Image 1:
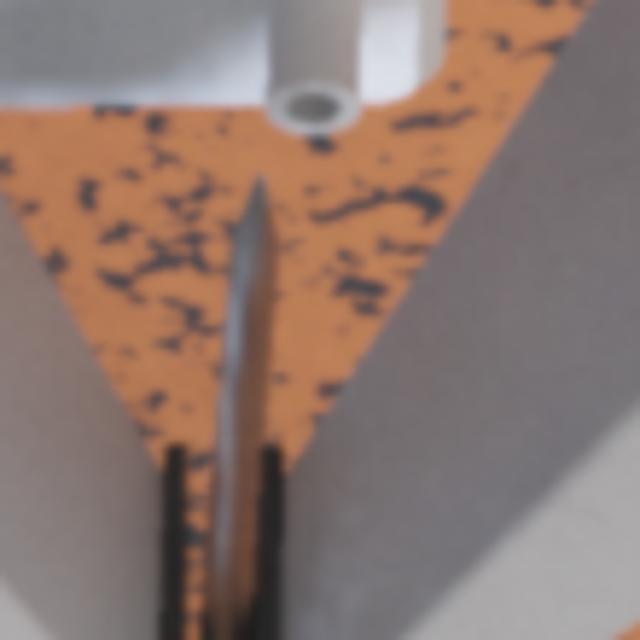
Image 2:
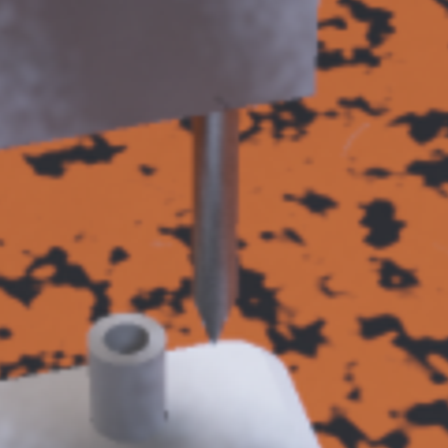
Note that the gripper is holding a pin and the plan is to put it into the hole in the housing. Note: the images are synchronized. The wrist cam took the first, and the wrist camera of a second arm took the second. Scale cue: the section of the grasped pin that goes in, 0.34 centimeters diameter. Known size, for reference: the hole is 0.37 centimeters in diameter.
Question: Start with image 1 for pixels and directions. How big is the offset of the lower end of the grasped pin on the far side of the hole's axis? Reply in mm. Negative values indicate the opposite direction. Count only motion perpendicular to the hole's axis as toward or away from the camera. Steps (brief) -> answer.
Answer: Image 1: tip at x=260, y=174, hole at x=313, y=109
Image 2: tip at x=213, y=343, hole at x=126, y=338
Let g be the gap along the axis, d the offset away from image 1's camera, and s the offset to the right in image 1
s ≈ -3.4 mm
In image 1 it looks 4.3 mm out along the axis: 0.85 g + 0.53 d + 0.01 s = 4.3
In image 2 it looks 6.7 mm across the axis (right is positive): 0.99 d - 0.17 s = 6.7
Solving: g = 1.2 mm, d = 6.2 mm
So: 6.2
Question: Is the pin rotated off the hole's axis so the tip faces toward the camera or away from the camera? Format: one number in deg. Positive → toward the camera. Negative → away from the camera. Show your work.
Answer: If it were straight, the pin would be seen about 59° from end-on
It's seen about 59° from end-on
Its back end leans 59 - 59 = 0°
So: 0
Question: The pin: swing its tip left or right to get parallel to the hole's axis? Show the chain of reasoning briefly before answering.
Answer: Tip at x=260, y=174
30 mm back along its center line: x=227, y=595
If it were straight, that would be at x=251, y=597
The difference has a component of 23.7 px left
At about 16.12 px/mm, that's 23.7 / 16.12 = 1.5 mm
Its back end leans asin(1.5 / 30) = 3° that way, so its tip points right
So: left
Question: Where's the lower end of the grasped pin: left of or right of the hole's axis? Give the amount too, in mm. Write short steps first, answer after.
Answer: Tip at x=260, y=174, hole at x=313, y=109
Gap along the axis ≈ 1.2 mm
Pushed straight in, it lands at x=261, y=158
Its miss has a component of 51.4 px left
Scale that way ≈ 15.33 px/mm
Offset = 51.4 / 15.33 = 3.4 mm
So: left, 3.4 mm
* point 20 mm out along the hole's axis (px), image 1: x=309, y=391
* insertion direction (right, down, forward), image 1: [0.03, -0.94, 0.35]
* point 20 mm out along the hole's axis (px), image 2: x=120, y=131
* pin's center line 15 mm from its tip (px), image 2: x=215, y=195
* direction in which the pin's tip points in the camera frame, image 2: [0.06, 0.69, 0.72]
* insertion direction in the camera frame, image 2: [0.07, 0.73, 0.69]
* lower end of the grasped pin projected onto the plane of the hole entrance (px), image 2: x=213, y=355
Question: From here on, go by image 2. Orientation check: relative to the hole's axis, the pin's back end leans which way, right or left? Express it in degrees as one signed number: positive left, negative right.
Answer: 0
